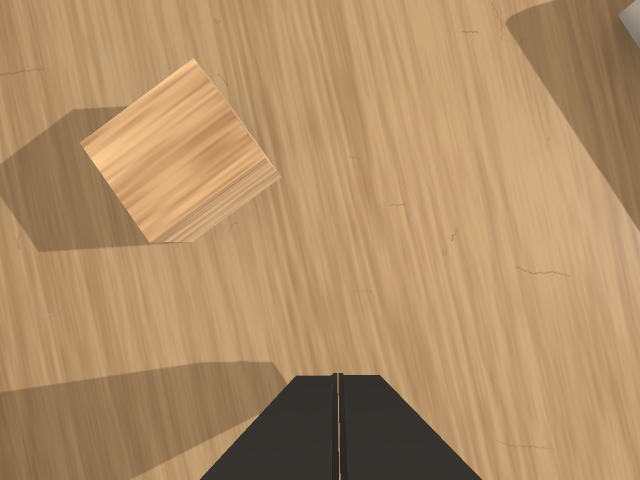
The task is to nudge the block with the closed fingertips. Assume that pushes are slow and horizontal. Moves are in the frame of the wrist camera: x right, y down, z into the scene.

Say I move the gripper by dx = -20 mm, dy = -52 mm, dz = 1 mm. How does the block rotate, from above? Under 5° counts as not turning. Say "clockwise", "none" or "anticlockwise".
anticlockwise
